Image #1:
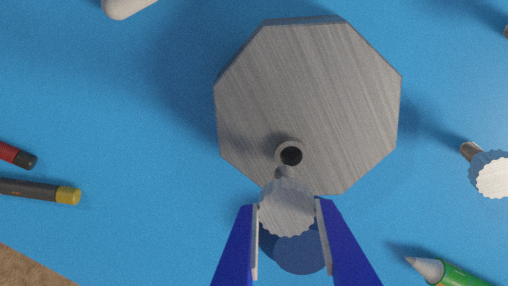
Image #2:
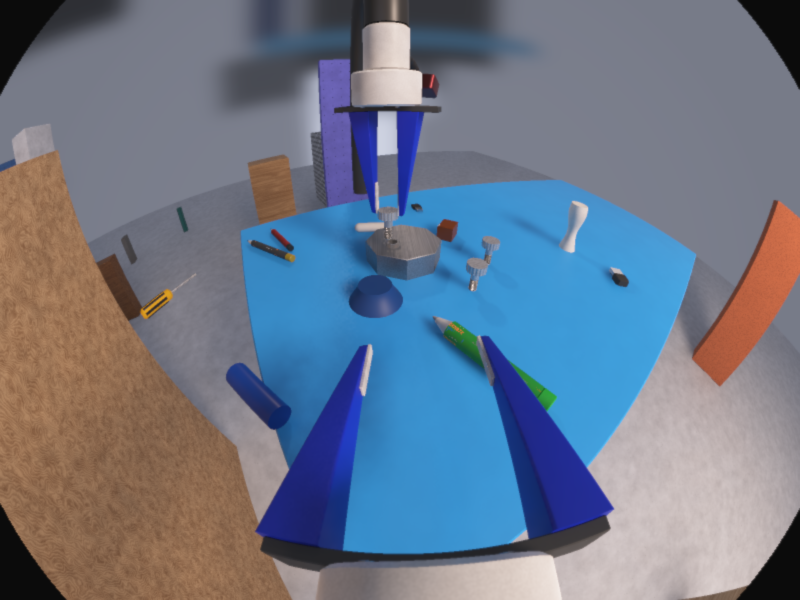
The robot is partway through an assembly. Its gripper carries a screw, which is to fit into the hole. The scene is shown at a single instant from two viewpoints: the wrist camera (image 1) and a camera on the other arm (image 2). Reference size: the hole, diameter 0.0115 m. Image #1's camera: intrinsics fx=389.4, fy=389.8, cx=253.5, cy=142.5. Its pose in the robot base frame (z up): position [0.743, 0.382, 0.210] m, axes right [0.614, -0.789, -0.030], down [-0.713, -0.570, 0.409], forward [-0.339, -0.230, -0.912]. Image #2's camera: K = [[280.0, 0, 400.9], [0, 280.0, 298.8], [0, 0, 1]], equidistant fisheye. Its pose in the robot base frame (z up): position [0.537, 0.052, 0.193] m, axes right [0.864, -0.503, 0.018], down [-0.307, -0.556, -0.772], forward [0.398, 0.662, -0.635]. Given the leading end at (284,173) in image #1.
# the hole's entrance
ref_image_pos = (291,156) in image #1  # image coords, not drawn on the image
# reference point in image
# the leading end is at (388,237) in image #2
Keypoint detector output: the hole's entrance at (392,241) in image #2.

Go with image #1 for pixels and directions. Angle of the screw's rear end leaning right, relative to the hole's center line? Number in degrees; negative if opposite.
-0.5
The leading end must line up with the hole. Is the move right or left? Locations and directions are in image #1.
right
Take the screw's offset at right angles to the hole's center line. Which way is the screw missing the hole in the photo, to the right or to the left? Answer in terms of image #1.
It's missing it to the left.
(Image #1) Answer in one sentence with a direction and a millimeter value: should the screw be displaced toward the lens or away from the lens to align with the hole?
It should be displaced 5 mm toward the lens.
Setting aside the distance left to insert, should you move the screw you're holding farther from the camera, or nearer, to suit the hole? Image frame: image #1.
Nearer
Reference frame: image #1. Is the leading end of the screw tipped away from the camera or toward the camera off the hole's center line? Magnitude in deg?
away, 1.4°
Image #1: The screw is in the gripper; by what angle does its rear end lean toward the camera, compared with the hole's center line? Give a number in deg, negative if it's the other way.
1.4
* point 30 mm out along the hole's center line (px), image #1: (295,186)
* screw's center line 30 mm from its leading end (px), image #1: (286,205)
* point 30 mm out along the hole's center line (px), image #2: (393,219)
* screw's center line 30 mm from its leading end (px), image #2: (388,214)
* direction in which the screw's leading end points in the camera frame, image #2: [-0.01, 0.79, 0.61]
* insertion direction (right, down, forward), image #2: [-0.02, 0.77, 0.63]
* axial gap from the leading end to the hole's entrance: 7 mm
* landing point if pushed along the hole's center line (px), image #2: (388,243)
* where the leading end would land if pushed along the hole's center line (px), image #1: (283,166)
